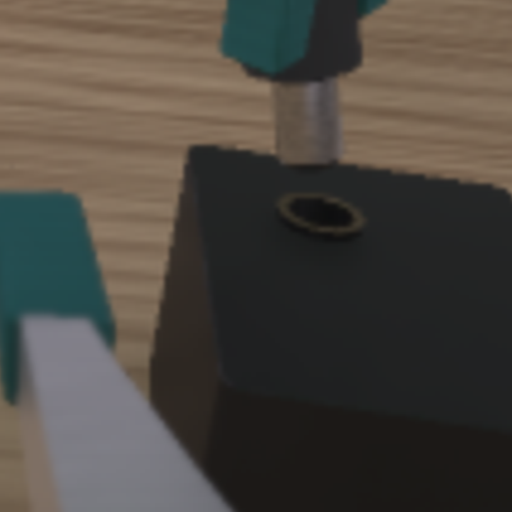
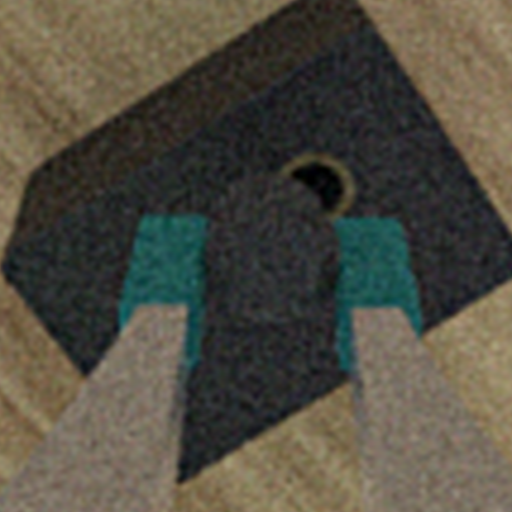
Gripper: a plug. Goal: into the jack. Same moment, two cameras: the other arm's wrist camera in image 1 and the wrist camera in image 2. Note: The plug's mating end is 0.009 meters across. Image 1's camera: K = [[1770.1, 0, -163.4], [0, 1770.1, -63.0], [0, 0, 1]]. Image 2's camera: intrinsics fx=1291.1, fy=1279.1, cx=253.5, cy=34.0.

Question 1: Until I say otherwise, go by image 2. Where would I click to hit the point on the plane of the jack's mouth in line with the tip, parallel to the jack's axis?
x=262, y=194
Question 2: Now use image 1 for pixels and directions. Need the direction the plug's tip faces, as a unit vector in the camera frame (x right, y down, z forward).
[0.14, 0.97, 0.19]
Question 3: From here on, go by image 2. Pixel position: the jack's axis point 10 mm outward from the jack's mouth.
x=321, y=215
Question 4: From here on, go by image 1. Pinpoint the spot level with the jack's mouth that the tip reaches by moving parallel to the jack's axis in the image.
x=298, y=231
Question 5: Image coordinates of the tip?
x=311, y=163
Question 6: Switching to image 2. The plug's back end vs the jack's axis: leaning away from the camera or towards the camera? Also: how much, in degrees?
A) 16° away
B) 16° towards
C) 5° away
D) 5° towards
B
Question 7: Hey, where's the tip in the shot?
x=266, y=220
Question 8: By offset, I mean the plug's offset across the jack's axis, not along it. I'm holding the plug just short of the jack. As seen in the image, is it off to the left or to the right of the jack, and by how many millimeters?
To the left, 7.8 mm
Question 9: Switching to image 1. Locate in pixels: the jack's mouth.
x=320, y=212
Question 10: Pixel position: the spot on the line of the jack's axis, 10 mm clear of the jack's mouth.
x=334, y=148
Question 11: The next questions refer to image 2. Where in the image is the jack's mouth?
x=314, y=190
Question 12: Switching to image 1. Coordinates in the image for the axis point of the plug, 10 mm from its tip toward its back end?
x=305, y=93
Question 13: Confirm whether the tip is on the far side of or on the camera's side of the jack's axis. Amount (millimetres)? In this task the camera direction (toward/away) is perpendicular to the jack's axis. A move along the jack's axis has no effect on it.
camera's side, 7.5 mm
